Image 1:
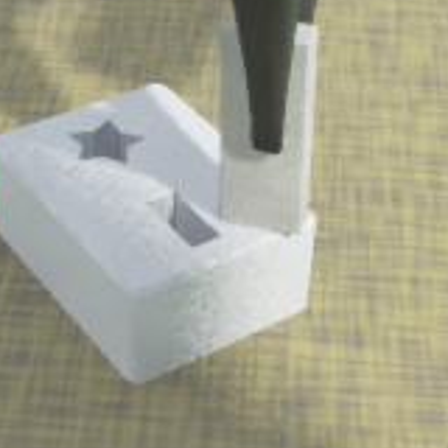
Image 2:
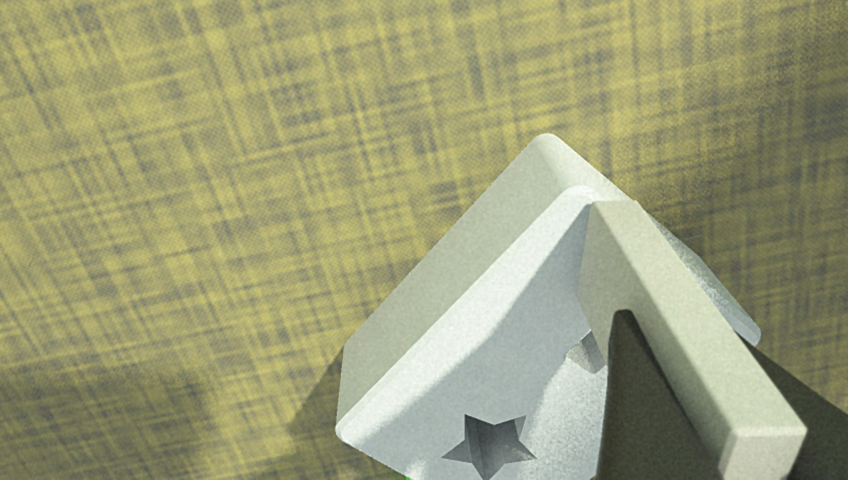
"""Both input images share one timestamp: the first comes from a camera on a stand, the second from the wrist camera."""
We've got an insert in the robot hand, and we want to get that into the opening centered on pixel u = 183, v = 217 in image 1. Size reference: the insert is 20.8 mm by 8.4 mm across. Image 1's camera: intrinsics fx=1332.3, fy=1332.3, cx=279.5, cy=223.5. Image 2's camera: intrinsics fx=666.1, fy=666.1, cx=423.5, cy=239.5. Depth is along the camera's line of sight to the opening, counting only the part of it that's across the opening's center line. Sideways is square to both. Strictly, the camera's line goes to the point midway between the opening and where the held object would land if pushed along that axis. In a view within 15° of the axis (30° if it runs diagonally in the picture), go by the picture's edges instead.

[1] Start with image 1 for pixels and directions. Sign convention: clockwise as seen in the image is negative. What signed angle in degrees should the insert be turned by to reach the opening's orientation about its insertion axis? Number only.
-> -38

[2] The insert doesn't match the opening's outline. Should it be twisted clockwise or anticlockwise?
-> clockwise

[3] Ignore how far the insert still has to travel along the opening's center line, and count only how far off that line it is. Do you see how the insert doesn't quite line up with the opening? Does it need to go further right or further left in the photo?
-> It needs to go further left.

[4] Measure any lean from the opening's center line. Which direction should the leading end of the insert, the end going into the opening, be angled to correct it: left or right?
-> left

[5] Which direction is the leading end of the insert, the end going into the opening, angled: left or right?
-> right
